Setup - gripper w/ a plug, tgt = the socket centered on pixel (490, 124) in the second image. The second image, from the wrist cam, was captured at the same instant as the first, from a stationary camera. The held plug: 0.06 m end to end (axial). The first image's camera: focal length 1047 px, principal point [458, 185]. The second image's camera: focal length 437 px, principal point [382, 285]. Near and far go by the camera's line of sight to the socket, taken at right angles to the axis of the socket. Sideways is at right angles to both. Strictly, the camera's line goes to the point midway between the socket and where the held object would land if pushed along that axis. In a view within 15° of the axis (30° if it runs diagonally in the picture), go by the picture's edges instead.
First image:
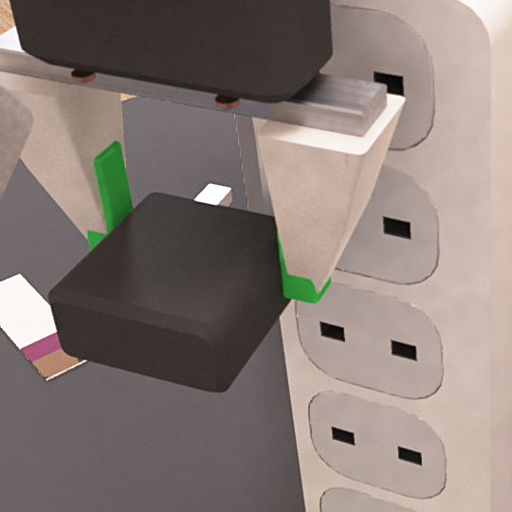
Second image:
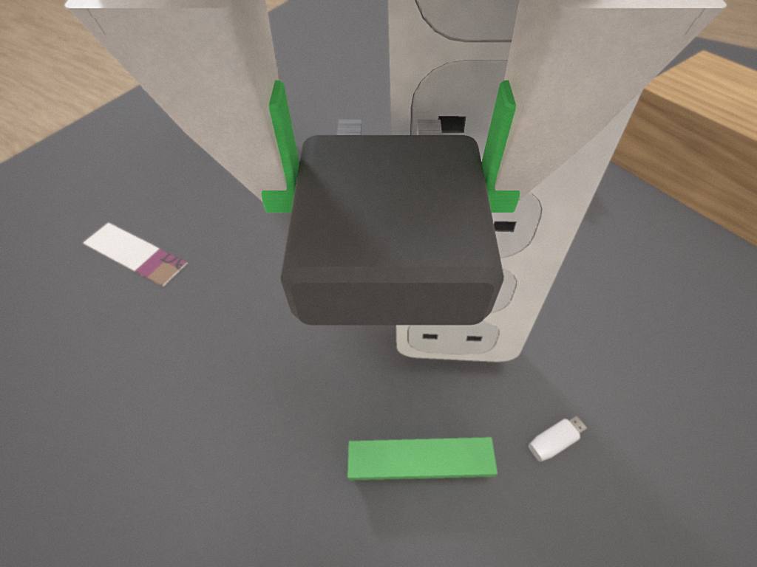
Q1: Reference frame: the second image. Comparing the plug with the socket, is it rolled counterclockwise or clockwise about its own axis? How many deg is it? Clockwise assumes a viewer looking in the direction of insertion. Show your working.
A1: Across its leading end, its midline runs from [339, 124] to [439, 124]
Matched to the socket, that would run from [339, 126] to [439, 123]
So it's rolled about 2° clockwise
So: Clockwise, 2°
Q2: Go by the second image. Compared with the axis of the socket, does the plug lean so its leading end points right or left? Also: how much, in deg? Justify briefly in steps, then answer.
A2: Leading end at [389, 124]
50 mm back along its center line: [391, 265]
If it were straight, that would be at [373, 262]
The difference has a component of 16.8 px right
At about 4.58 px/mm, that's 16.8 / 4.58 = 3.7 mm
Its back end leans asin(3.7 / 50) = 4° that way, so its leading end points left
So: Left, 4°
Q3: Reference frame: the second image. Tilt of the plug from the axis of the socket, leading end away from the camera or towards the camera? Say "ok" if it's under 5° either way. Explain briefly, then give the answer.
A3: Leading end at [389, 124]
50 mm back along its center line: [391, 265]
If it were straight, that would be at [373, 262]
The difference has a component of 3.8 px away from the camera
At about 2.95 px/mm, that's 3.8 / 2.95 = 1.3 mm
Its back end leans asin(1.3 / 50) = 1° that way, so its leading end points towards the camera
So: ok
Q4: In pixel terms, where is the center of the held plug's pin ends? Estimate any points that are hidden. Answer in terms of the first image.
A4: [259, 199]
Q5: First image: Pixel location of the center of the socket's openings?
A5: [358, 219]
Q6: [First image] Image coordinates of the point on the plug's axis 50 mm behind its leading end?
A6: [158, 317]
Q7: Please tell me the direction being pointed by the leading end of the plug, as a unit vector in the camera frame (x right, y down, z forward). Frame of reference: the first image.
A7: [0.31, -0.52, 0.79]
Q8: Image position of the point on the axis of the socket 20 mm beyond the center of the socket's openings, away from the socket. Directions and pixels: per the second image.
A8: [496, 171]
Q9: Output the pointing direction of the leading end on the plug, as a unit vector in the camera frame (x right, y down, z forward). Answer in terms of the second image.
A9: [0.00, -0.82, 0.57]
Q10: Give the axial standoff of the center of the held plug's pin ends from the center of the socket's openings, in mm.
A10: 1.2 mm
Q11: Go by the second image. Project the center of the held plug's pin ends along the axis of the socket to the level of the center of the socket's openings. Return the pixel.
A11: [389, 122]
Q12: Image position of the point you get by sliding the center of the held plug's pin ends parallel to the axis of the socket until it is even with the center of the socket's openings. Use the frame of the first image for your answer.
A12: [261, 196]
